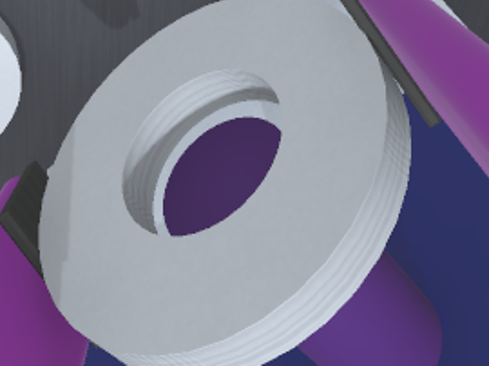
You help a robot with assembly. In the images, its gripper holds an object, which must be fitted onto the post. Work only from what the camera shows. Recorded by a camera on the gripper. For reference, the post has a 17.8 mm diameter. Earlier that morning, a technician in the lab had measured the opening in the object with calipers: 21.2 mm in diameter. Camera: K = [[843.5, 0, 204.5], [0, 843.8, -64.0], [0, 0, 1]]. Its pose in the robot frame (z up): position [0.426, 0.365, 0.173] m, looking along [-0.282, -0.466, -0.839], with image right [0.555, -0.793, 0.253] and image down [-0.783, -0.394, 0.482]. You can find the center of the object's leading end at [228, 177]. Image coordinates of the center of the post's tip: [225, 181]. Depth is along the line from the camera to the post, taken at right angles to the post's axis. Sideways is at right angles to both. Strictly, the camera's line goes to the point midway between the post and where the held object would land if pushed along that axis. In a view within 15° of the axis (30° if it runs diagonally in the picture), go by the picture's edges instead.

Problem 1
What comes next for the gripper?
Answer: It's lined up and straight, so slide it straight on.

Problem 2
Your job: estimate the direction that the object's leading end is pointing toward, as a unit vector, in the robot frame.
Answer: [-0.38, -0.92, 0.00]

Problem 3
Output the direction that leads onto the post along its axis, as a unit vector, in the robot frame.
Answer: [-0.38, -0.92, 0.00]

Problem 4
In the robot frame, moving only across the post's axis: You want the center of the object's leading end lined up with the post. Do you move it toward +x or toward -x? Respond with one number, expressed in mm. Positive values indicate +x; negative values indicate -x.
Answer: -0.8
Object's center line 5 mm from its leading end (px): [206, 154]
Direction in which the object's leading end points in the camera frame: [0.52, 0.66, 0.54]
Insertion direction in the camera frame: [0.52, 0.66, 0.54]
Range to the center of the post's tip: 10.4 cm
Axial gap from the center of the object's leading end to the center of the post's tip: 1.0 mm
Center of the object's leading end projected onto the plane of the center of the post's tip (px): [233, 181]
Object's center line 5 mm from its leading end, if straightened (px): [206, 154]
